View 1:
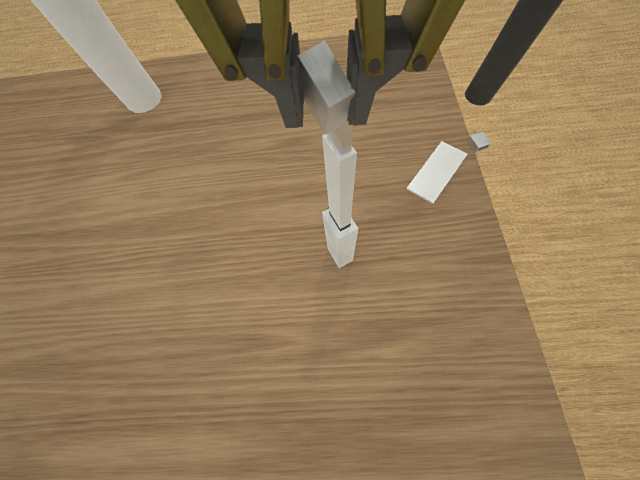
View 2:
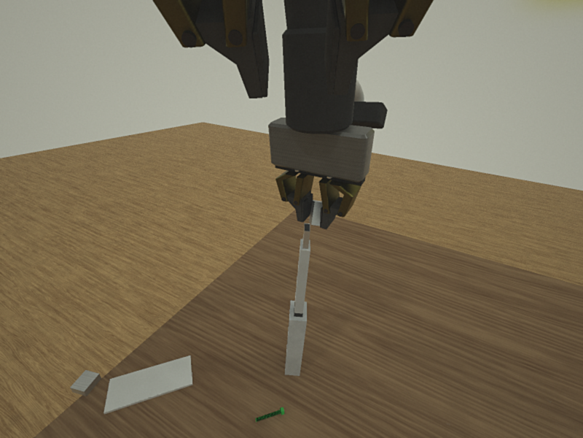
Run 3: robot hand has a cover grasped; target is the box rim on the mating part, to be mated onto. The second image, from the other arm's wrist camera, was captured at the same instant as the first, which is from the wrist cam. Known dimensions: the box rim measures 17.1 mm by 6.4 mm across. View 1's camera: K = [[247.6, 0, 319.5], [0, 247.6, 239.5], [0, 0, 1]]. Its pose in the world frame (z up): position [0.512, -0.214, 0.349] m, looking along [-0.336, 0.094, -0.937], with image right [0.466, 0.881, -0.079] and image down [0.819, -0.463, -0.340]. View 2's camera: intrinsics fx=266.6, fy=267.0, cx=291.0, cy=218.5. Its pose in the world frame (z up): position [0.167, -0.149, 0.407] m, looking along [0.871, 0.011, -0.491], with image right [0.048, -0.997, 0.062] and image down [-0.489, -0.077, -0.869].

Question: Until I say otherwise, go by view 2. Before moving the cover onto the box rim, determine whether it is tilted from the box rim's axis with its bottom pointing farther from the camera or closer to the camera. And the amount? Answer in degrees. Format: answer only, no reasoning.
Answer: 22° closer
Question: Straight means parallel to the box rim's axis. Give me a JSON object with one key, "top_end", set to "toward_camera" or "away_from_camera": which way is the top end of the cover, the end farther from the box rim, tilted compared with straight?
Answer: {"top_end": "away_from_camera"}
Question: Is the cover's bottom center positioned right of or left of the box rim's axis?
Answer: right
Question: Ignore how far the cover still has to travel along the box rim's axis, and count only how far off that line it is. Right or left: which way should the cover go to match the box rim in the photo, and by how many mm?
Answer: Left, 8 mm
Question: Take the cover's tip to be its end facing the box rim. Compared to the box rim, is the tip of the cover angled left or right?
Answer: Left.
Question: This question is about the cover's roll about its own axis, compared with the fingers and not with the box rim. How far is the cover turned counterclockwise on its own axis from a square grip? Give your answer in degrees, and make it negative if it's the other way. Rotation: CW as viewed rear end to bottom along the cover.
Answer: 30
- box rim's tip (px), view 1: [338, 110]
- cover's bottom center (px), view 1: [323, 108]
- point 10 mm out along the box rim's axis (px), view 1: [338, 92]
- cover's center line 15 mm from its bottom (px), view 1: [325, 90]
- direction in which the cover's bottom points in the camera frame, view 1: [-0.04, -0.01, 1.00]
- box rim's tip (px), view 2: [307, 227]
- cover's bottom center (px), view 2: [315, 224]
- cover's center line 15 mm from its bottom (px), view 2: [317, 210]
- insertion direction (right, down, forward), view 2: [-0.06, 0.87, 0.49]
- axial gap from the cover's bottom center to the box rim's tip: 5 mm
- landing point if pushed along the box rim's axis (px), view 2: [314, 227]
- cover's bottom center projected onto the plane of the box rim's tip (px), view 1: [323, 117]
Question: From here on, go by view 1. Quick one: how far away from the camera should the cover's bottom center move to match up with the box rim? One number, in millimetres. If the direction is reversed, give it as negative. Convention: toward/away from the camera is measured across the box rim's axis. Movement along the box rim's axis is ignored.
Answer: 4
